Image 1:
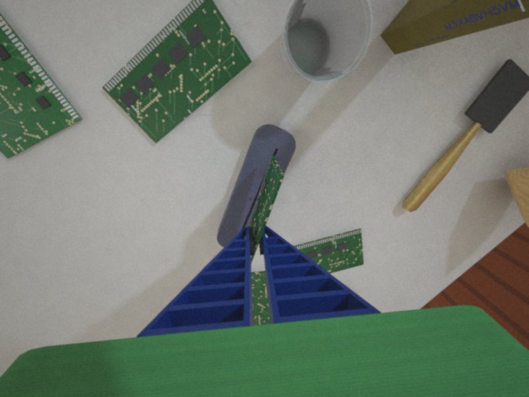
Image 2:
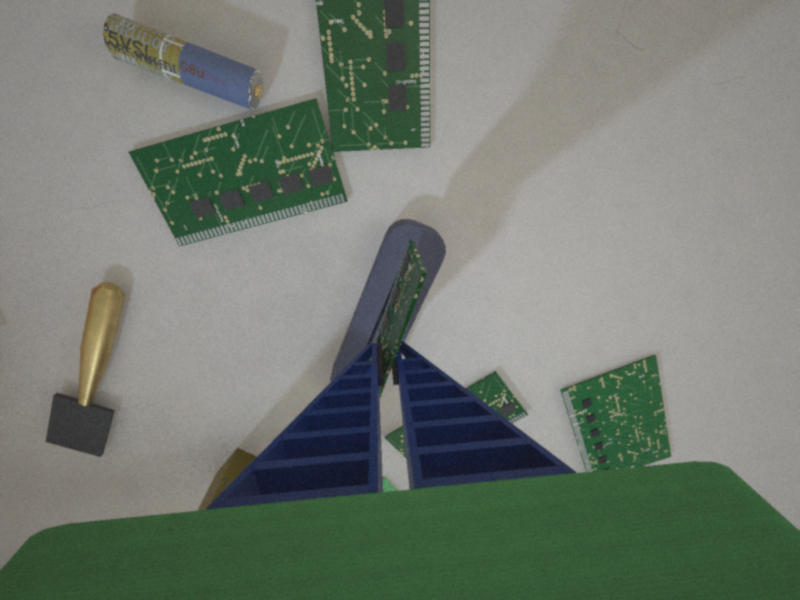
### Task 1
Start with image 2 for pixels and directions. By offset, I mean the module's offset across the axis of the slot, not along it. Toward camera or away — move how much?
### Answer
3 mm away from the camera.

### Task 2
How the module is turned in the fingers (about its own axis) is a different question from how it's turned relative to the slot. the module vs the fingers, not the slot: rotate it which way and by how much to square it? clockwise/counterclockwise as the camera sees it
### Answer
counterclockwise, 20.6°

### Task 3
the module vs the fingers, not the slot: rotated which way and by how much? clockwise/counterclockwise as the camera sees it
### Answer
clockwise, 20.6°

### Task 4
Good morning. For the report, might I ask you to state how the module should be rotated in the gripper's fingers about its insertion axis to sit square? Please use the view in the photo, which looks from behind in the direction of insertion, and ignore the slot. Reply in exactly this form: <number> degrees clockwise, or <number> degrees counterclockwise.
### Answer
20.6 degrees counterclockwise

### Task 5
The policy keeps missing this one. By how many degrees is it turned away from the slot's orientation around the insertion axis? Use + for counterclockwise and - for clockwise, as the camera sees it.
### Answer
4.3°

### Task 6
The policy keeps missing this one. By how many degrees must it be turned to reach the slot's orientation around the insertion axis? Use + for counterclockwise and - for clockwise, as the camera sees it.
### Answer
-4.3°

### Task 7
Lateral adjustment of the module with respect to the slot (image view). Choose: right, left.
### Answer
Left
